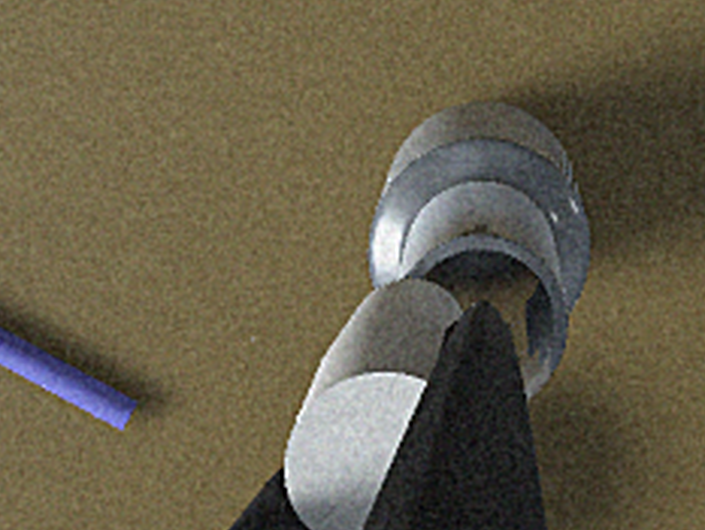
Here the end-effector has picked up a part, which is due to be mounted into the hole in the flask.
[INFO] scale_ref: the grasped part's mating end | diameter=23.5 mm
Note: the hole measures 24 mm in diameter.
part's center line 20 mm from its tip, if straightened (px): x=400, y=384
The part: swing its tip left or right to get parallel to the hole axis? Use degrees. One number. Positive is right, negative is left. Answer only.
-1
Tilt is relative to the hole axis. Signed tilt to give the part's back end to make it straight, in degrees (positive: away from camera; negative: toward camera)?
-6°
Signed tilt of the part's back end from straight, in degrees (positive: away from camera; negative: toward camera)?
+6°
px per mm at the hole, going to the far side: 6.5
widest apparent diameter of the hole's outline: 155 px
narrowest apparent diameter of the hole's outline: 149 px
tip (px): x=409, y=334
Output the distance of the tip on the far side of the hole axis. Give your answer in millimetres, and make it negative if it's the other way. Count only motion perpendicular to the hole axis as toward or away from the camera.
1.7
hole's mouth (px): x=479, y=326
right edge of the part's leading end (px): x=467, y=339
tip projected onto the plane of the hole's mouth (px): x=409, y=332
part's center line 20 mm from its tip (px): x=396, y=400
